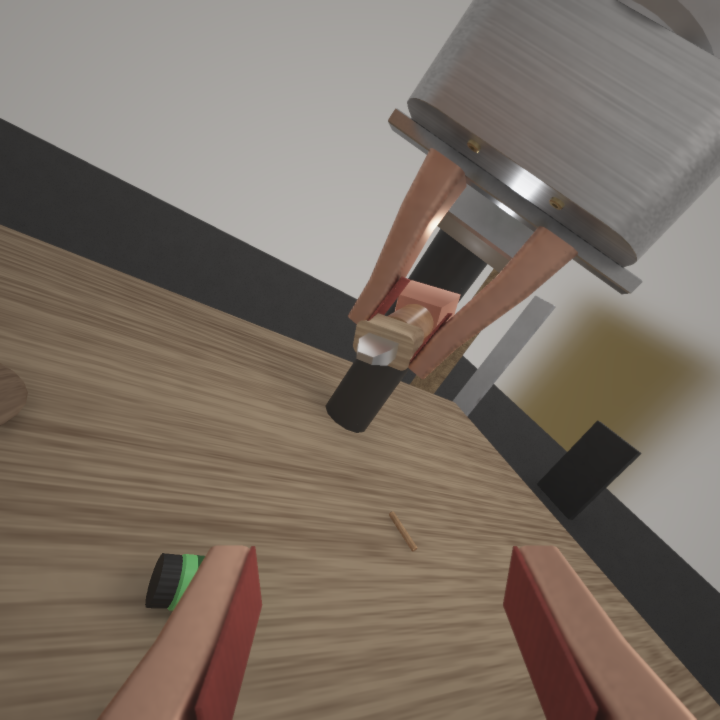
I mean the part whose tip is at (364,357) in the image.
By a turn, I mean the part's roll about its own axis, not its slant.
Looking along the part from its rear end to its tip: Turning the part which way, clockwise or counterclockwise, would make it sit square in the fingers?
counterclockwise
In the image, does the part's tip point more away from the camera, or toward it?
toward
